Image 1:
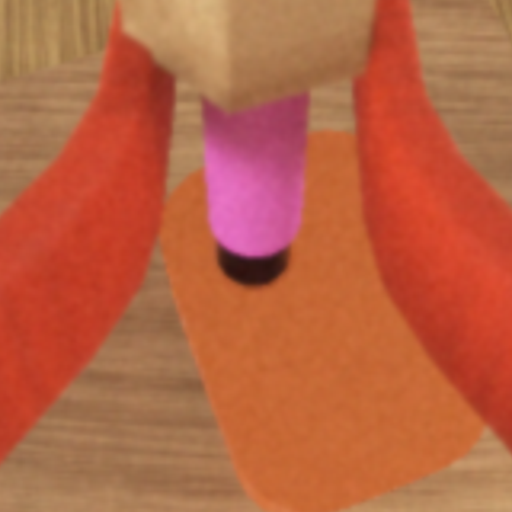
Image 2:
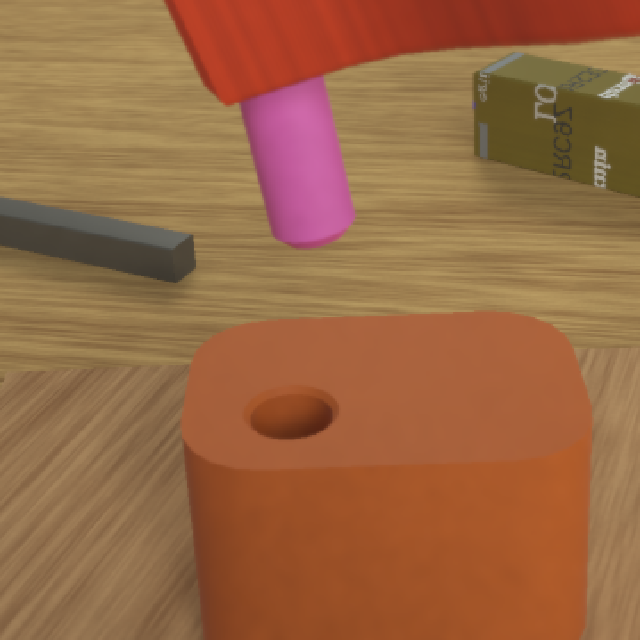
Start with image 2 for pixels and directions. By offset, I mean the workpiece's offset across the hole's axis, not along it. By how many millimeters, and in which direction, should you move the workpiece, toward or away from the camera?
1.9 mm away from the camera
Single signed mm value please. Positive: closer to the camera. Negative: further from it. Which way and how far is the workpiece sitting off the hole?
1.9
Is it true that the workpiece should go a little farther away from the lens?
Yes
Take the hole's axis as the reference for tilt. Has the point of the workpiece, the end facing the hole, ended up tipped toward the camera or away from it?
Toward the camera
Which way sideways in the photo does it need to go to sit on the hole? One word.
left
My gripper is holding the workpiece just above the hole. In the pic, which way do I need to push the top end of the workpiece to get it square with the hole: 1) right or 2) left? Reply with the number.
1
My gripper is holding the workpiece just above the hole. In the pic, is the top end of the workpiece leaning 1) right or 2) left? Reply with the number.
2
